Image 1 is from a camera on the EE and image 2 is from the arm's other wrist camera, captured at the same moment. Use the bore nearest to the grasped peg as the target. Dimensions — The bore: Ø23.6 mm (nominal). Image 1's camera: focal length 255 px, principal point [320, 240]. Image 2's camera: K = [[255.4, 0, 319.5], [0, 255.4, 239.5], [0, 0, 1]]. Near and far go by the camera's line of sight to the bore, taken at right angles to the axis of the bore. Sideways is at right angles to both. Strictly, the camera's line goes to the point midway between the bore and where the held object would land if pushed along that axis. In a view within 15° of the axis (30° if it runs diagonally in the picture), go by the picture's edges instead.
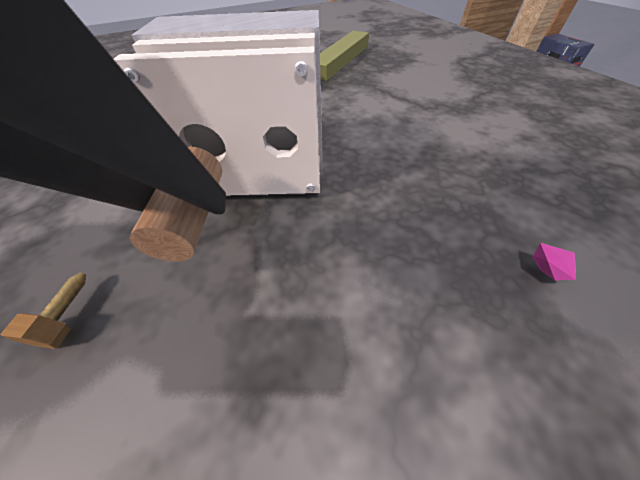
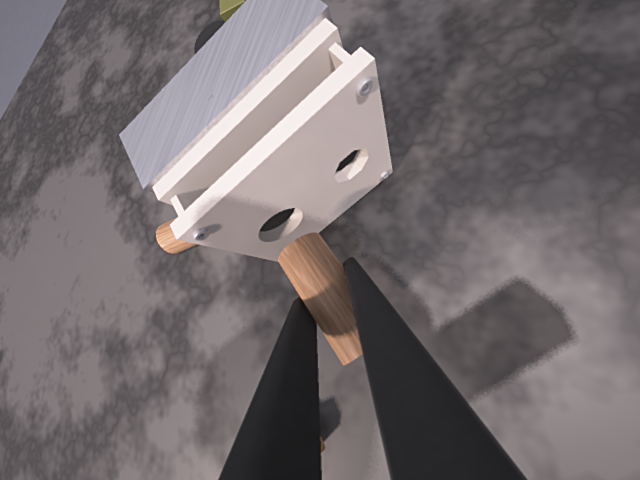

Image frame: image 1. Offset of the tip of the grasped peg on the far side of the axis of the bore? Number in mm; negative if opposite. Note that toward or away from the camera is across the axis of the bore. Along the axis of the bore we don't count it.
3
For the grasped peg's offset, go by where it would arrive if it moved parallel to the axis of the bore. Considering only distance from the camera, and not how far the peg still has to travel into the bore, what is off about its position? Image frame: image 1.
It is too far from the camera
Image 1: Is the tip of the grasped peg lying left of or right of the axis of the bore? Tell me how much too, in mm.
Right, 3 mm
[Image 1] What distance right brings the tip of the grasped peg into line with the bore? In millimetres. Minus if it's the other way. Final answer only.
-3
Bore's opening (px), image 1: [203, 145]
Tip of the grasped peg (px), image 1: [199, 166]
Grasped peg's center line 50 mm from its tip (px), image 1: [164, 243]
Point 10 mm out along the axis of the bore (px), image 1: [197, 156]
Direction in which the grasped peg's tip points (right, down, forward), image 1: [0.00, -0.79, 0.61]
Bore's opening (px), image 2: [281, 225]
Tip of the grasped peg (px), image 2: [299, 248]
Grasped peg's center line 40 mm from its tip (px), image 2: [350, 323]
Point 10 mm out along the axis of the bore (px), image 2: [292, 242]
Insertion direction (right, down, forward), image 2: [-0.55, -0.76, 0.35]
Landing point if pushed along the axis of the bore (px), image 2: [285, 227]
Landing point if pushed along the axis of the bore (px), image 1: [206, 151]
